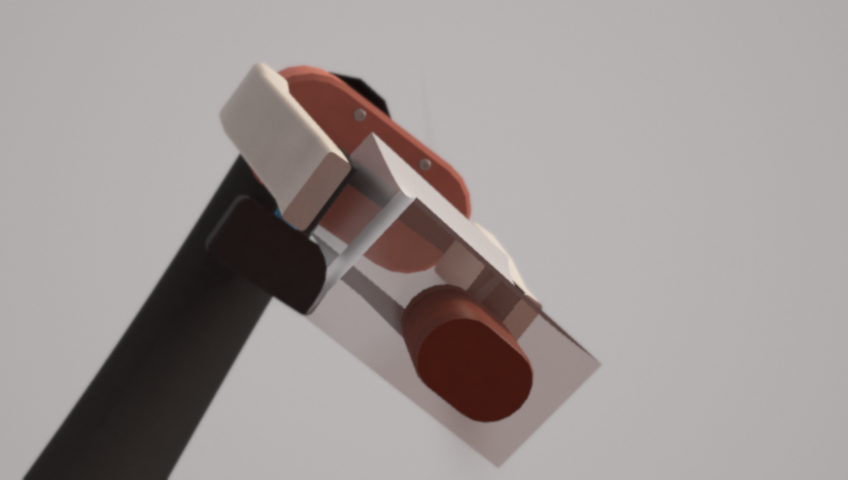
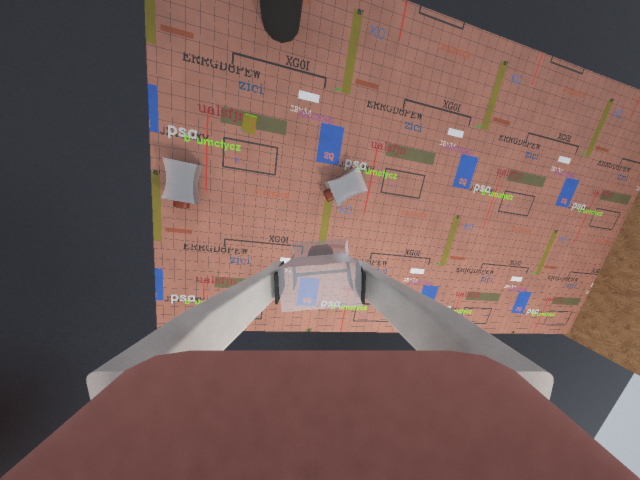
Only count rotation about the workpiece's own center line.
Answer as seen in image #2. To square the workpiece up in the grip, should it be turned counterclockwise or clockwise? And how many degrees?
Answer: Clockwise, 5.3°
